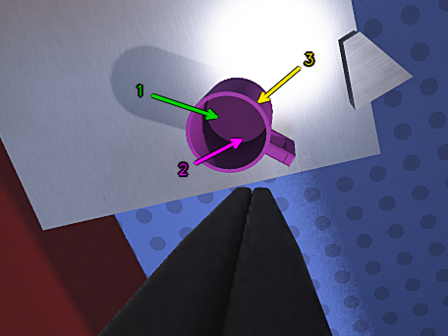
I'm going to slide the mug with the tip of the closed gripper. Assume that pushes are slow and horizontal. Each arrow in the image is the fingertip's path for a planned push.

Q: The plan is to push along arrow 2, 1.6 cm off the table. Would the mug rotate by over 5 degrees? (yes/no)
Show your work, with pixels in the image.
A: The push goes from [195, 163] to [240, 140].
In the image, it goes mostly right.
The center of mass is at [240, 122]. Projected to the push's height, it's at [241, 118].
The push's line passes below the center of mass.
Pushing right, below the center of mass, turns it counterclockwise.
Answer: yes
